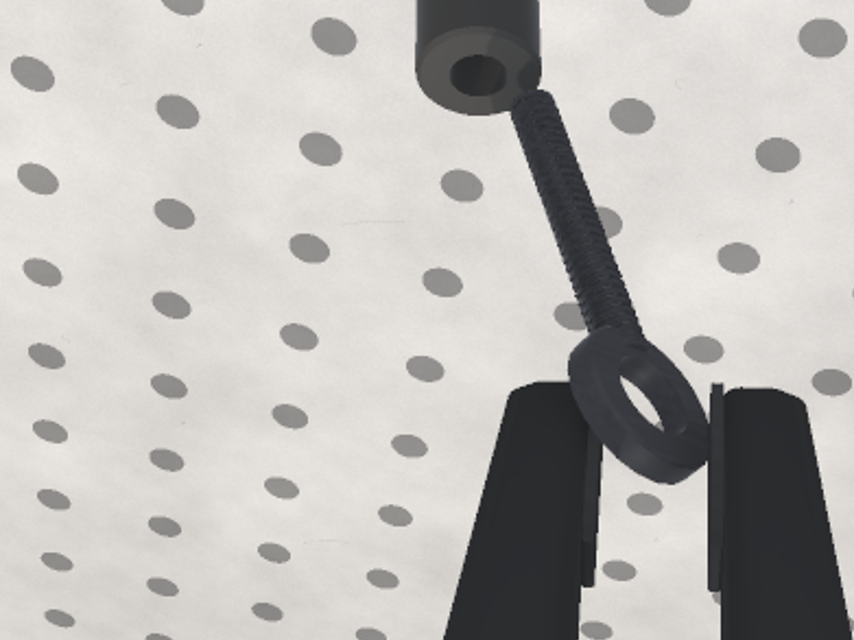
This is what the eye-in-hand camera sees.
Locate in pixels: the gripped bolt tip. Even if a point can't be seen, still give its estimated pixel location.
(531, 104)
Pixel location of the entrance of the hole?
(478, 76)
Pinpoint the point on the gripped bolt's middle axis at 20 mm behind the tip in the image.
(600, 291)
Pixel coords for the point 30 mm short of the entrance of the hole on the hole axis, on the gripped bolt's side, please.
(483, 378)
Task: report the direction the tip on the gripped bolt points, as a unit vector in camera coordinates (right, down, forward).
[-0.30, -0.81, 0.51]
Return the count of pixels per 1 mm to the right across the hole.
12.3
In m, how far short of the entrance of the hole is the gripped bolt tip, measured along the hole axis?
0.0015 m
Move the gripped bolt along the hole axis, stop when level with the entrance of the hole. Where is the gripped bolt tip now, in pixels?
(530, 91)
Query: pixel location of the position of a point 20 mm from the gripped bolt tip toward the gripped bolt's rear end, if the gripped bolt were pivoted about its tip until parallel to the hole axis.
(538, 299)
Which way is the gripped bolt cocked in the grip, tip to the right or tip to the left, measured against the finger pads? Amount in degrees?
19 degrees left
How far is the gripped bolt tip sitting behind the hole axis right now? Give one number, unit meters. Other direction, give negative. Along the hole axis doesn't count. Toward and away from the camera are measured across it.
0.0019
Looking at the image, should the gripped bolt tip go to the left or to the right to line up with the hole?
left
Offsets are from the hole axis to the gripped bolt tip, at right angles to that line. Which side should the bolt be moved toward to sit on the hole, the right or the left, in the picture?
left
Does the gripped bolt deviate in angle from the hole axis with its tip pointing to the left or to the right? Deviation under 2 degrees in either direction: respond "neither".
left
